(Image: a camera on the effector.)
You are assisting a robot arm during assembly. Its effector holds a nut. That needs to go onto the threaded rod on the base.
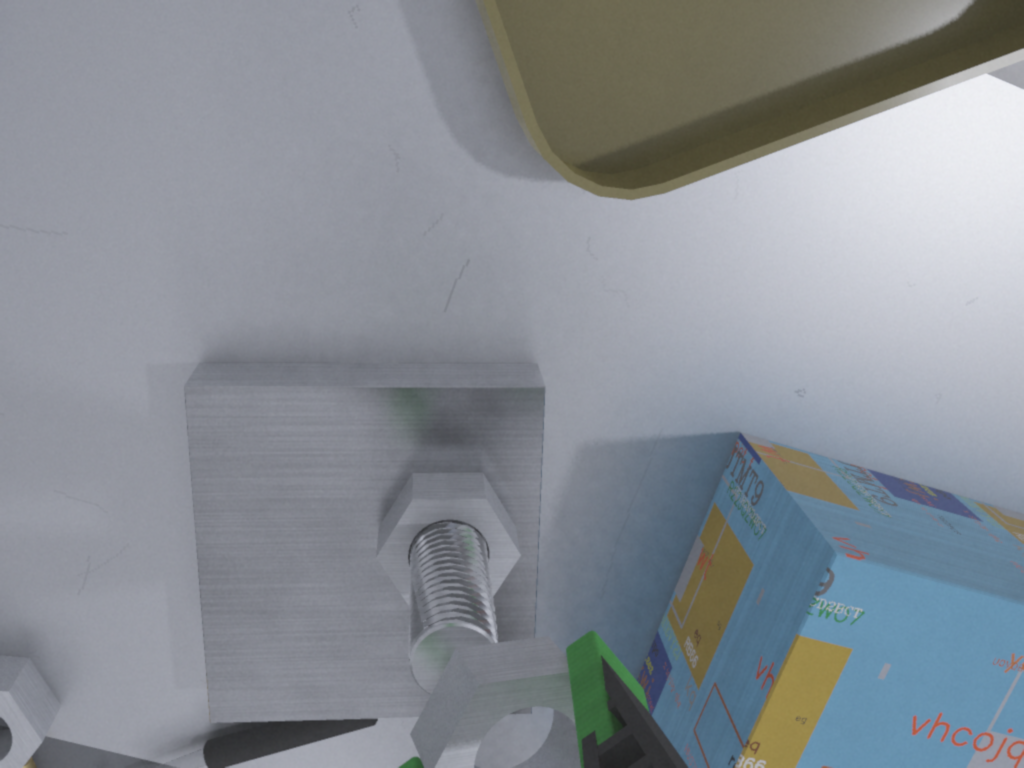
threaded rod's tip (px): (454, 663)
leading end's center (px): (503, 719)
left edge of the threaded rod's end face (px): (412, 667)
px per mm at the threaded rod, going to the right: 4.7
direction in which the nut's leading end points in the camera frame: [-0.30, -0.15, 0.94]
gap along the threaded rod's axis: 21 mm
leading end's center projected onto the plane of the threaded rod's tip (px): (495, 659)
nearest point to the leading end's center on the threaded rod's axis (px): (458, 724)
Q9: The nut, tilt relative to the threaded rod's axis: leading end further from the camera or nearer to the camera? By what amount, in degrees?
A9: further, 9 degrees
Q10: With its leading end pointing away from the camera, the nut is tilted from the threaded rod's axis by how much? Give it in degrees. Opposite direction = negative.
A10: 9
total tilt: 16 degrees
